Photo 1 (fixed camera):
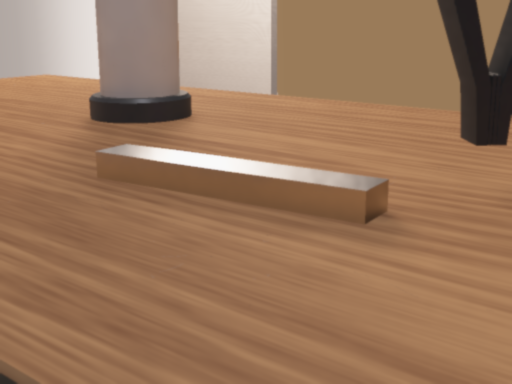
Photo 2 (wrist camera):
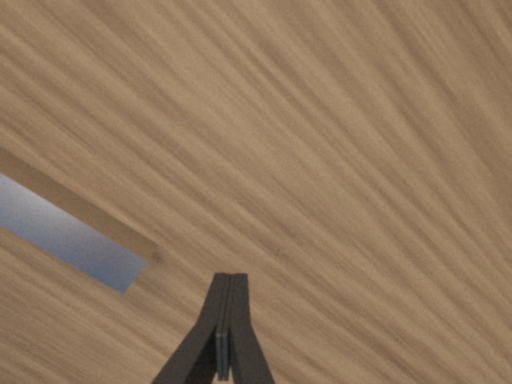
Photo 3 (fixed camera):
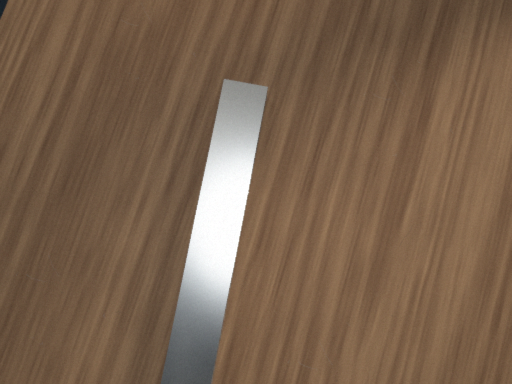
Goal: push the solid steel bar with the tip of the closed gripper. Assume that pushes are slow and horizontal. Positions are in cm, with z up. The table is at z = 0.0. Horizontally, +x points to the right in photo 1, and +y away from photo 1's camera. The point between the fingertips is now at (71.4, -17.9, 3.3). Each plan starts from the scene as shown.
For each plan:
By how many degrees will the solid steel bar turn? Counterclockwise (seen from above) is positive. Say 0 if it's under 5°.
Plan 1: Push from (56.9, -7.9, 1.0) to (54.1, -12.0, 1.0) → 21
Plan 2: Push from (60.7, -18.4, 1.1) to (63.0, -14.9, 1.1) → 24
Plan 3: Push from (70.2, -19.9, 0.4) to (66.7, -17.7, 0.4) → 0
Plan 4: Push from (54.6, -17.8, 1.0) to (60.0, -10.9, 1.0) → -35
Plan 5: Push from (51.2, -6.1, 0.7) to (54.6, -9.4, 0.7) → 0
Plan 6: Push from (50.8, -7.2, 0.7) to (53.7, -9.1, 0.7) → 0
